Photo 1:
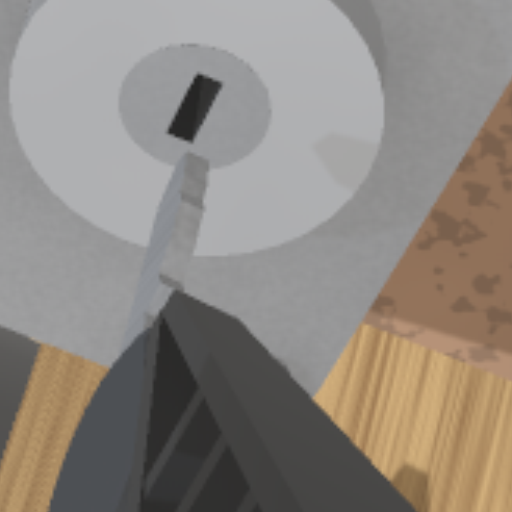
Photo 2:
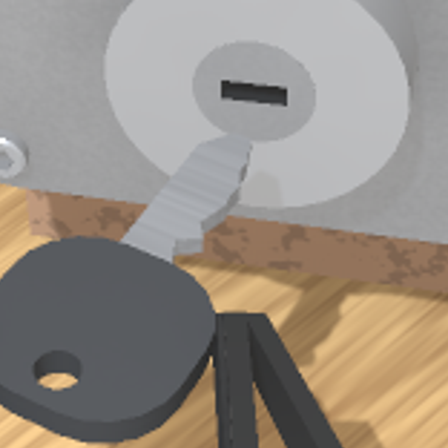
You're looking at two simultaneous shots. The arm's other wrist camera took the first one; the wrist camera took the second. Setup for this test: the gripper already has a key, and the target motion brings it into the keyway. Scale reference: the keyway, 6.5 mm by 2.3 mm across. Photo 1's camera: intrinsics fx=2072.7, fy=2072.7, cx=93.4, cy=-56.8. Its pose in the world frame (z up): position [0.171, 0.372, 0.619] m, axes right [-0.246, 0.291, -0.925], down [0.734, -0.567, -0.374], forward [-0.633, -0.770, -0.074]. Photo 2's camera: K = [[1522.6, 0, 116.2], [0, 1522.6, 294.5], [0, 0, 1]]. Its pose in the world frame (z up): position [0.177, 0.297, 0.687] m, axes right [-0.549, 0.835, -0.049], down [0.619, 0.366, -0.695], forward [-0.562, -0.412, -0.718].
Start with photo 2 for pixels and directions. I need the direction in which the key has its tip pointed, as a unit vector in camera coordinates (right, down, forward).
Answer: [0.50, -0.64, 0.58]
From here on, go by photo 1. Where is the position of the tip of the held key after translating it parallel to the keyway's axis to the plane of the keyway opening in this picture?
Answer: (201, 108)
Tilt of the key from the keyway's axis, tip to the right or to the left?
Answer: Right
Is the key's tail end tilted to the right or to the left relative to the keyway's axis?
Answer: Left
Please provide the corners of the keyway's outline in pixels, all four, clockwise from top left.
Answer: (196, 72), (223, 82), (192, 143), (165, 132)
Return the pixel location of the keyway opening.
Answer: (194, 108)
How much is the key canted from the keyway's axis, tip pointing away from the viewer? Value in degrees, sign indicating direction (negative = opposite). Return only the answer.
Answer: -15
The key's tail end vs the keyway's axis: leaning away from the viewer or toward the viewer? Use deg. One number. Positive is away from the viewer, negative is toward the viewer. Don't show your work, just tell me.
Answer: 15
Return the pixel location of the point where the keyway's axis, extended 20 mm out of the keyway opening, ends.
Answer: (167, 269)
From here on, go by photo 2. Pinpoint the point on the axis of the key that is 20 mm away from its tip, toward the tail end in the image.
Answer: (137, 278)
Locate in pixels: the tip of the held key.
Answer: (242, 143)
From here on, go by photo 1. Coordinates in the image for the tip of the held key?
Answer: (193, 161)
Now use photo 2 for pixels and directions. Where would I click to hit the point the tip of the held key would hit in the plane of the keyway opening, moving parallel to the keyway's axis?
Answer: (255, 97)
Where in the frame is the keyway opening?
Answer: (253, 92)
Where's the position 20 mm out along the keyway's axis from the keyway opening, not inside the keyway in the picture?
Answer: (212, 232)
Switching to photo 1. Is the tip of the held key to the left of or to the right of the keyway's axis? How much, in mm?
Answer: 0.6 mm right
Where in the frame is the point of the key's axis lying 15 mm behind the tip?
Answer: (152, 323)
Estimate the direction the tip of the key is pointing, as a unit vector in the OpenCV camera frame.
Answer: [0.23, -0.70, 0.68]
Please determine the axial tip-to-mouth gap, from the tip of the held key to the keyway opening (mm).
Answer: 7.1
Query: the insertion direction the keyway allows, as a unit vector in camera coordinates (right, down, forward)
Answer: [0.14, -0.51, 0.85]
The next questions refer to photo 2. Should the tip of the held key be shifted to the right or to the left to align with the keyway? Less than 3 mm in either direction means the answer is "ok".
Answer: ok
